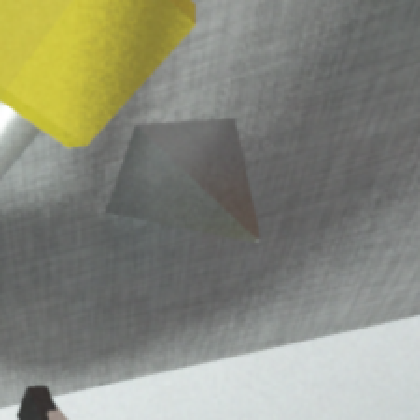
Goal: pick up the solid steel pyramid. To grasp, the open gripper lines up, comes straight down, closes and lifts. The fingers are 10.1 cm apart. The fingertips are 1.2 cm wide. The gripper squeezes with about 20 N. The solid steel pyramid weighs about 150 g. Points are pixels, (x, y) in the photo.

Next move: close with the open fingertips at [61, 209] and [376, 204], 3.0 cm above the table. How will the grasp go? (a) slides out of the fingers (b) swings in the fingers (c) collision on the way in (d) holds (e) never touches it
d
